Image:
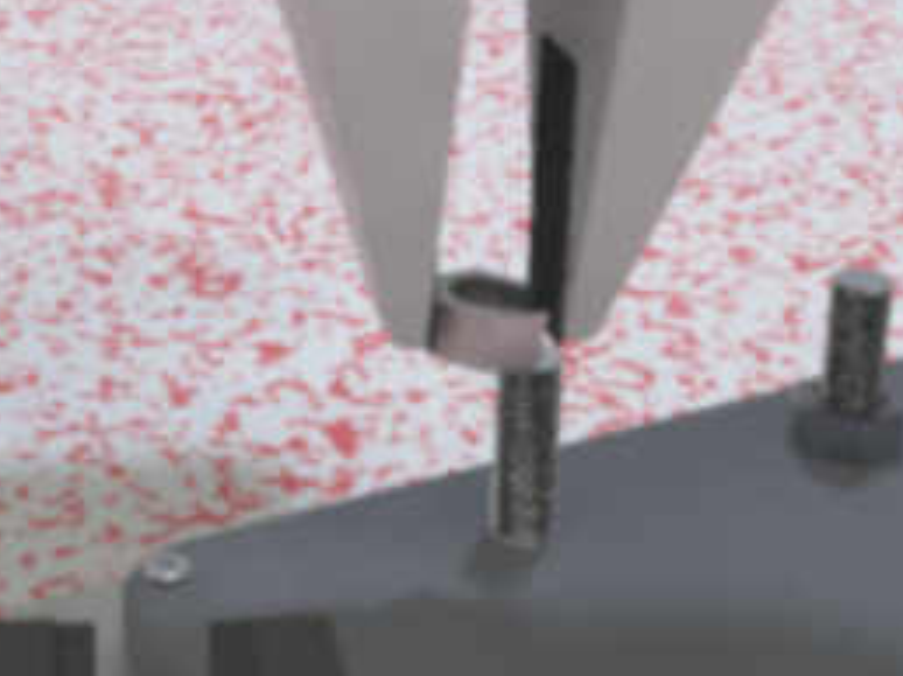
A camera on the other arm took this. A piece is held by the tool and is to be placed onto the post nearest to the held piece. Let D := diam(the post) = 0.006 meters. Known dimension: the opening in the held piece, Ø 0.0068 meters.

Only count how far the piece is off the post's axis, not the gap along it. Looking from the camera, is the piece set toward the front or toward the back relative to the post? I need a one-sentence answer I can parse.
It is set toward the front.
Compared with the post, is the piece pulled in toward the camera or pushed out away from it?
Pulled in
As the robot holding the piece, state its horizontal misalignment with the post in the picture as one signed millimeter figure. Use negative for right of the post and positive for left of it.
+4.5 mm
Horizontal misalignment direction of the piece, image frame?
left
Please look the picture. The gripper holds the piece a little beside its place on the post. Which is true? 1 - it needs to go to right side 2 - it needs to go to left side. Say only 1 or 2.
1
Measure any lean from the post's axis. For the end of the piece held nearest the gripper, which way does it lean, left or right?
right
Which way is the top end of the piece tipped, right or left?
It's tipped right.
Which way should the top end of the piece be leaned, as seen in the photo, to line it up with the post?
Left
